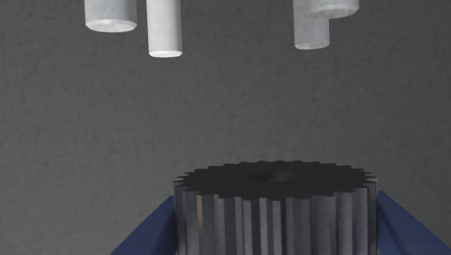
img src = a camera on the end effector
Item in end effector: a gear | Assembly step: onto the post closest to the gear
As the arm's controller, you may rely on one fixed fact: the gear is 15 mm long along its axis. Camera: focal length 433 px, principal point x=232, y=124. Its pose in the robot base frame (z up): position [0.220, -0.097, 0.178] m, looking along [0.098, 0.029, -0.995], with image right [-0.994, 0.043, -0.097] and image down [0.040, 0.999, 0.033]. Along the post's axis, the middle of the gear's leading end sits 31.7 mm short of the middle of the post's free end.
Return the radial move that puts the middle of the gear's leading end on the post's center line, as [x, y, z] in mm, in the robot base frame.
[-12.8, 0.0, -0.2]
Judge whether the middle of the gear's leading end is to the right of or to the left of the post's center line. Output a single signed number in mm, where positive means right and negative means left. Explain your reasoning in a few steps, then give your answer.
Leading end at x=272, y=176, post at x=331, y=14
Gap along the axis ≈ 31.7 mm
Pushed straight on, it lands at x=266, y=17
Its miss has a component of 65.5 px left
Scale that way ≈ 5.12 px/mm
Offset = 65.5 / 5.12 = 12.8 mm
=> -12.8
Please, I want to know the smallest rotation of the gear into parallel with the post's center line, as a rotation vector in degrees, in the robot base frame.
[3, 0, 1]
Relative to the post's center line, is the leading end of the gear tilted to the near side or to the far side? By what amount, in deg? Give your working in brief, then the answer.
If it were straight, the gear would be seen about 99° from end-on
It's seen about 101° from end-on
Its rear end leans 101 - 99 = 2° to the far side, so its leading end points to the near side
=> near side, 2°
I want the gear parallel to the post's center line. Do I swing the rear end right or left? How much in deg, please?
right, 1°
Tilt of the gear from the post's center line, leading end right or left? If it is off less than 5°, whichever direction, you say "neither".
neither
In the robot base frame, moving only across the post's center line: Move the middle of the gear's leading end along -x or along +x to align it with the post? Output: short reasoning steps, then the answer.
Move right ≈ 12.8 mm, along [-1.00, 0.00, 0.06]
Move to the far side ≈ 1.1 mm, along [-0.06, 0.00, -1.00]
x: 12.8 × -1.0 + 1.1 × -0.06 = -12.9 mm
=> -x
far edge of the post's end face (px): x=330, y=18
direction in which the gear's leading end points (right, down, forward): [-0.03, -1.00, -0.07]
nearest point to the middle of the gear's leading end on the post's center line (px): x=337, y=174
